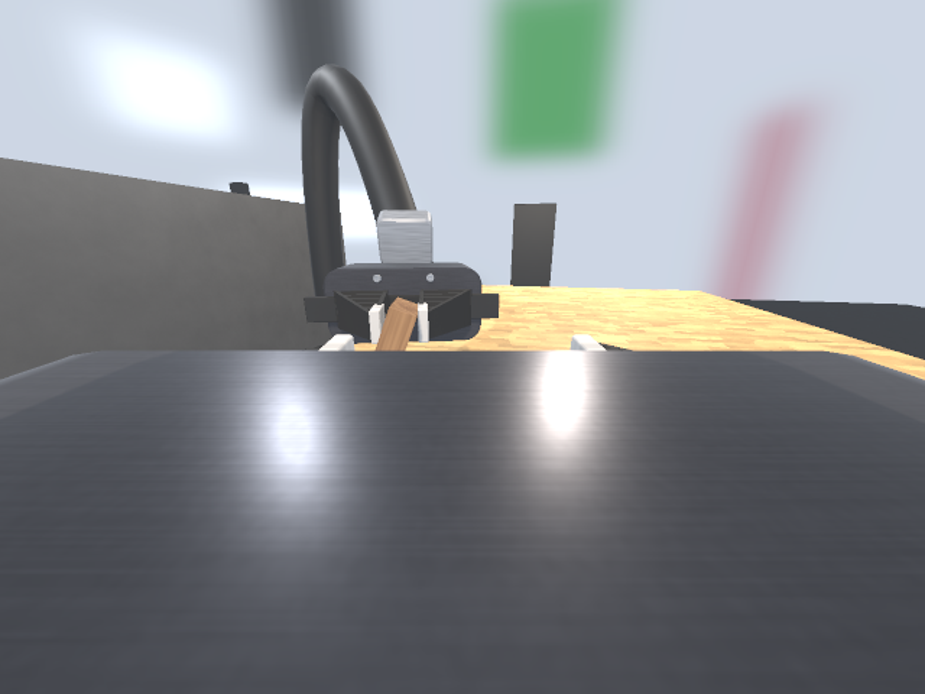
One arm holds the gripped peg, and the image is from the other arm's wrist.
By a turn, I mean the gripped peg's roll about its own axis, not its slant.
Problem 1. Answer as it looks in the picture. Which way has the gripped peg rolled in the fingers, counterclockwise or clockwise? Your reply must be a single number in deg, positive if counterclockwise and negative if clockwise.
-21
